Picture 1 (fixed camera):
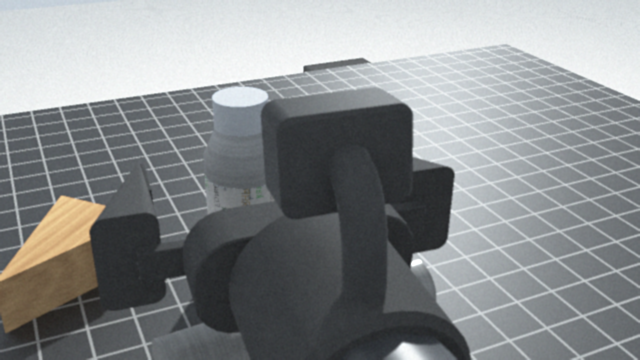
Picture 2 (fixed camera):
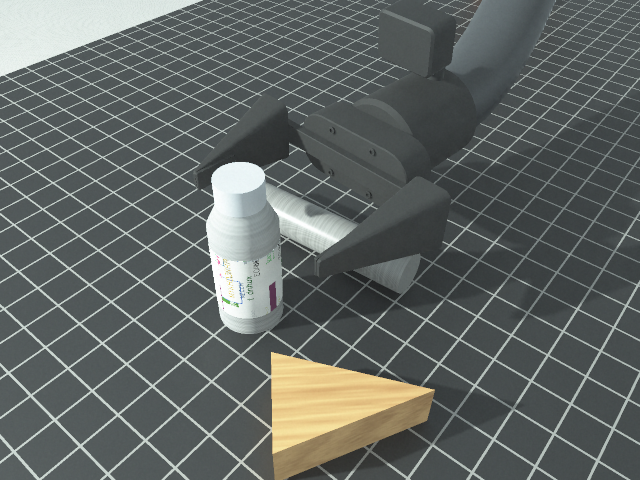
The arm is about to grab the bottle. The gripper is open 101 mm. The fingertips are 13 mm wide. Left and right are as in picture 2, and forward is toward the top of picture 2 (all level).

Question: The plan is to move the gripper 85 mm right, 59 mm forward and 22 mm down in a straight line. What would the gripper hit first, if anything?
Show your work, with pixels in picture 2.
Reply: Path of the gripper's tip: (251, 221) to (388, 189)
Height above the table: 72 mm to 50 mm
Nothing is in the way.
Answer: Nothing
